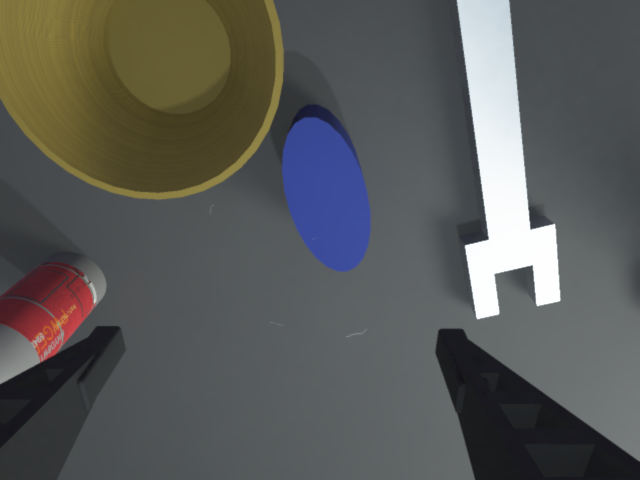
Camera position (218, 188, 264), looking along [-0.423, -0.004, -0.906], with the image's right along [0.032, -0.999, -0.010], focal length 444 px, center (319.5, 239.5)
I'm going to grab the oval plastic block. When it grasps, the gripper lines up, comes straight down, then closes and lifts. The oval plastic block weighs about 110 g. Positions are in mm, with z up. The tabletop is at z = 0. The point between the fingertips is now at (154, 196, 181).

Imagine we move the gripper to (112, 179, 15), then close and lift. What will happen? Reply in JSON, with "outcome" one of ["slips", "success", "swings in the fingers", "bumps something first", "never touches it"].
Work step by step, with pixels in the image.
Open fingertips: (275, 224) and (393, 225)
Their height above the table: 15 mm
Way in: clear.
The fingers overlap it by 29 mm from their tips.
Width at the pads: 36 mm
Once gripped, the pads press on it about 15° from head-on.
Weight: about 110 g
Center of mass: (327, 187), 27 mm horizontally from the middle of where it's gripped
The pads can hold that.
Answer: {"outcome": "success"}
